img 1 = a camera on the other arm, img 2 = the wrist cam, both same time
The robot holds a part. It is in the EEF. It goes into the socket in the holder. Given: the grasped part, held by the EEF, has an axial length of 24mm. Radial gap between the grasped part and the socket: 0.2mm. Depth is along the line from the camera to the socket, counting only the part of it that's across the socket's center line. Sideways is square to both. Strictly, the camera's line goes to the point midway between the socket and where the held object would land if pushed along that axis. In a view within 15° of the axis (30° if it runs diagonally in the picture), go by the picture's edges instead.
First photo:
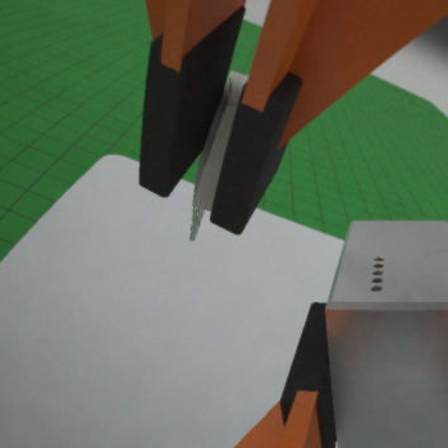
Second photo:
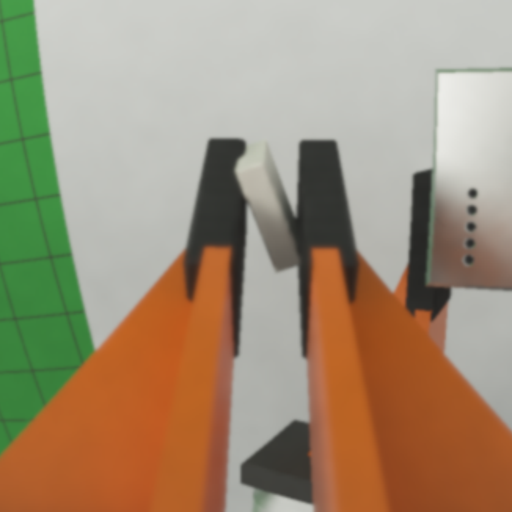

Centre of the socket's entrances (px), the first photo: x=377, y=272
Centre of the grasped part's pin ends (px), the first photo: x=194, y=220
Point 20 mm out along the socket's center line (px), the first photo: x=375, y=136
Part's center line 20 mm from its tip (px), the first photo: x=231, y=113
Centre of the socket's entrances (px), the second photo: x=470, y=226
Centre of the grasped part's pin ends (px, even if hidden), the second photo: x=270, y=175
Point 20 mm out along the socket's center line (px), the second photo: x=444, y=250
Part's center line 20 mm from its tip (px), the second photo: x=270, y=209
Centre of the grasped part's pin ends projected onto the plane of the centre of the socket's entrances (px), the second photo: x=286, y=174
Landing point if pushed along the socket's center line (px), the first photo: x=198, y=252

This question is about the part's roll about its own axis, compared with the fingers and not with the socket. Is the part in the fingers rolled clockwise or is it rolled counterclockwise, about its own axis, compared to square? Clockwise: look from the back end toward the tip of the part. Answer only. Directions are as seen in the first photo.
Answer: Counterclockwise

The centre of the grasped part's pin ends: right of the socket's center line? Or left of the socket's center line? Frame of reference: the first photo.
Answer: Left

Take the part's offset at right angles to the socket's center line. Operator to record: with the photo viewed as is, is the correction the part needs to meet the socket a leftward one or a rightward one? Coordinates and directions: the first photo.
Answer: Rightward

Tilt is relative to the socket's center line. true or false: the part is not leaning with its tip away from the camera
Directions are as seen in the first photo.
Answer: false

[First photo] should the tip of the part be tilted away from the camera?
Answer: no

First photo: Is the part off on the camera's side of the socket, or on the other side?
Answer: the other side

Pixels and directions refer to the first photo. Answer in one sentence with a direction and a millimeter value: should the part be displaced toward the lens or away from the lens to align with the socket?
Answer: It should be displaced 14.2 mm toward the lens.

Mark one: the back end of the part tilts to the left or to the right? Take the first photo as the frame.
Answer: right

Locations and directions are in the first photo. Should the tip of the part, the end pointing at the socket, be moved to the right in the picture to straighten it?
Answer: Yes

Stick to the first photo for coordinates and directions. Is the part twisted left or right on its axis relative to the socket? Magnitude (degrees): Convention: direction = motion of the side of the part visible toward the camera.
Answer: Right, 21°

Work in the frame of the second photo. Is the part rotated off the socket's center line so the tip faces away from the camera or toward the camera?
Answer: Away

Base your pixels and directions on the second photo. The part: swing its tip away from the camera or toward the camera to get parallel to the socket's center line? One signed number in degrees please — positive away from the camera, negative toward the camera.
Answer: -24
